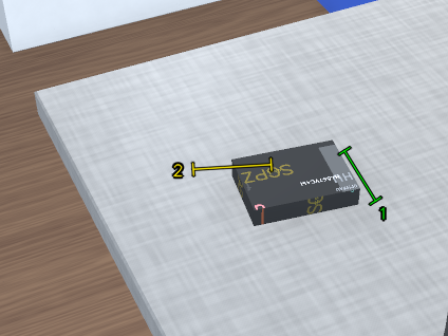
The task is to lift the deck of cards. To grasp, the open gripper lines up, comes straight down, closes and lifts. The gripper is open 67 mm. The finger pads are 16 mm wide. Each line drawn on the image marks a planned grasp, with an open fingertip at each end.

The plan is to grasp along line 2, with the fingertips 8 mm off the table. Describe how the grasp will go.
A finger hits the deck of cards on the way in.
